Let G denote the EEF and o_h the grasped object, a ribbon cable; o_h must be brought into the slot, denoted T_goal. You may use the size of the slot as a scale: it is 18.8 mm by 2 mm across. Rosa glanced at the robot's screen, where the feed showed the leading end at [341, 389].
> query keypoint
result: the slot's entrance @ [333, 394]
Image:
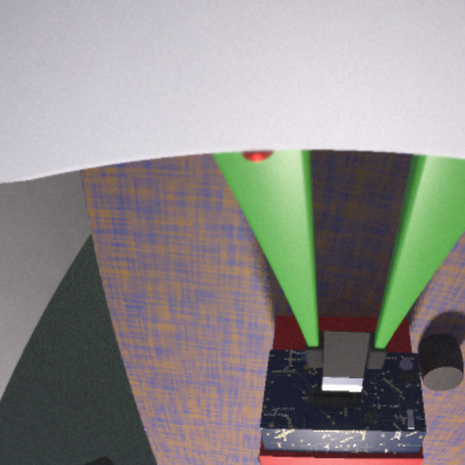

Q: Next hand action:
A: Shift the ribbon cable 3.8 mm left and 4.7 mm farther from the camera. Then push it straight in.
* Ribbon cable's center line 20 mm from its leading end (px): [344, 363]
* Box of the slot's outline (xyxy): [313, 392, 352, 397]
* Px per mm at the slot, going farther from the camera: 1.7
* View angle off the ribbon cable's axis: 33.3°
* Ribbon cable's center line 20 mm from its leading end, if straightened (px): [343, 362]
